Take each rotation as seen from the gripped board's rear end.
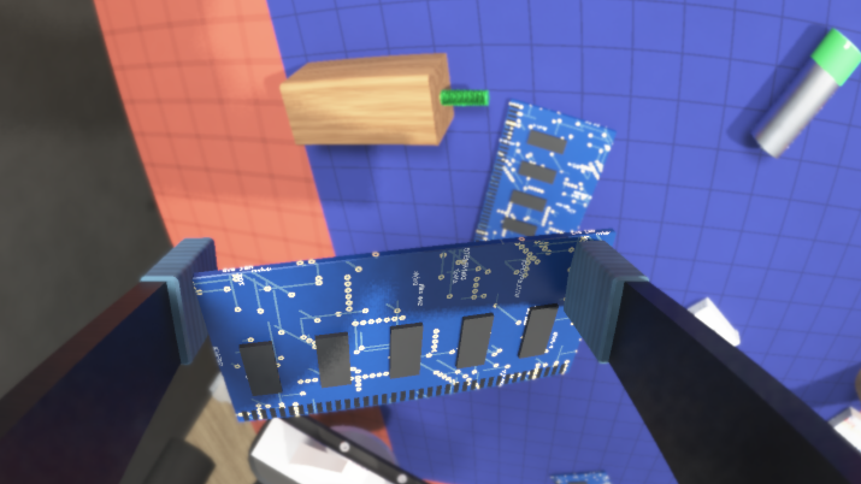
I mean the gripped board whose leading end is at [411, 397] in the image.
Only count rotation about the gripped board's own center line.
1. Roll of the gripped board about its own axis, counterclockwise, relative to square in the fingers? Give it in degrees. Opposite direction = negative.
10

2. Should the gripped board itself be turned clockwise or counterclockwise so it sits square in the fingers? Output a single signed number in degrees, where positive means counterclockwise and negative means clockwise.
-10
